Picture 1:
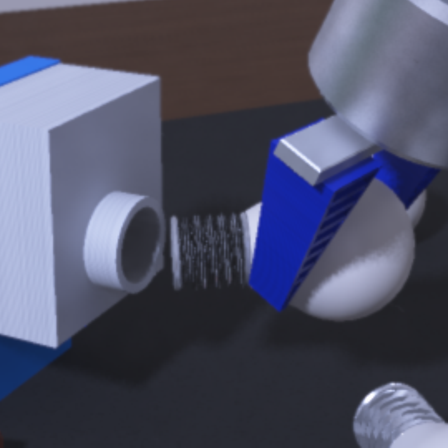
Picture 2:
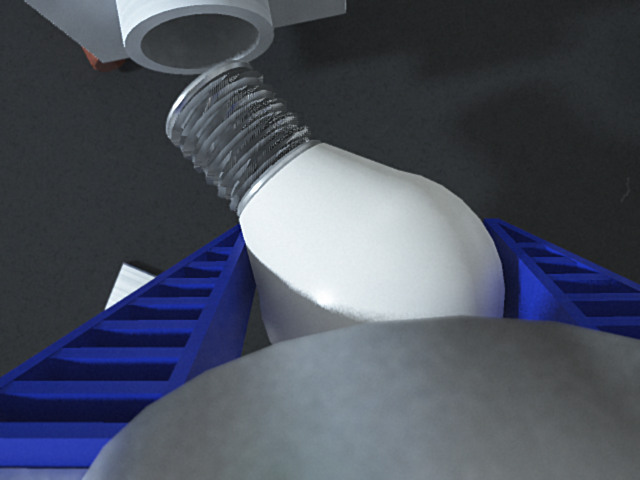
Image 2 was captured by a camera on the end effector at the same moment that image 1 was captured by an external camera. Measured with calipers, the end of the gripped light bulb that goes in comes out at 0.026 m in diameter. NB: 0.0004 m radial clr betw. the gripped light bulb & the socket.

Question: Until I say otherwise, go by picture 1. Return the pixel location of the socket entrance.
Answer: (141, 245)

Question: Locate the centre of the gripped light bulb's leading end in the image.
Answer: (172, 253)

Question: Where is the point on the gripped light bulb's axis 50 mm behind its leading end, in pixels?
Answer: (317, 244)

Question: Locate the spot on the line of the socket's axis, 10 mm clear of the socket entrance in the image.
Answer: (166, 250)

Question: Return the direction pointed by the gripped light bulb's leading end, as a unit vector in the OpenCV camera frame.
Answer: [-1.00, 0.05, -0.09]

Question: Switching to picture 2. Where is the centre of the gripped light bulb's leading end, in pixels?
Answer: (208, 100)

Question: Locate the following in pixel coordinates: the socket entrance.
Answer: (201, 44)

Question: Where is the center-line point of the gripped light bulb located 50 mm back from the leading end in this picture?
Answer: (355, 263)

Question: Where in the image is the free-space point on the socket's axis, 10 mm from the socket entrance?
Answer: (209, 87)

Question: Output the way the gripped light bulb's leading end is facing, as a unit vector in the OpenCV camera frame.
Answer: [-0.67, -0.74, 0.06]

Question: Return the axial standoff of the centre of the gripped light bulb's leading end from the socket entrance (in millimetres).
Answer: 12.8 mm

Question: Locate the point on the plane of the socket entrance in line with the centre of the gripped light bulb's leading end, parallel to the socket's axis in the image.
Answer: (198, 46)

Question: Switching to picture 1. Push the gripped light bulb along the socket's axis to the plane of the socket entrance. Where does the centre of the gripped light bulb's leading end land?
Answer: (140, 247)

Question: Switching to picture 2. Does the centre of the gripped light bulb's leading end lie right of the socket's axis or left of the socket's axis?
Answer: left

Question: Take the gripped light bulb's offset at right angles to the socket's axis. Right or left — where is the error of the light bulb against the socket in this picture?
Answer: Left

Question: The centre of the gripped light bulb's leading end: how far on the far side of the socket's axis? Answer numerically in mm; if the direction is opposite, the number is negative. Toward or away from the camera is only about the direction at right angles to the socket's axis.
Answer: 0.6

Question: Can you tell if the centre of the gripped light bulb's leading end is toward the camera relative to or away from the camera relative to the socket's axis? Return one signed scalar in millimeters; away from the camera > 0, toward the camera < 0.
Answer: 0.6

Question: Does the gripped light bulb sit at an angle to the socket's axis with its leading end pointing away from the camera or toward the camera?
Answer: away
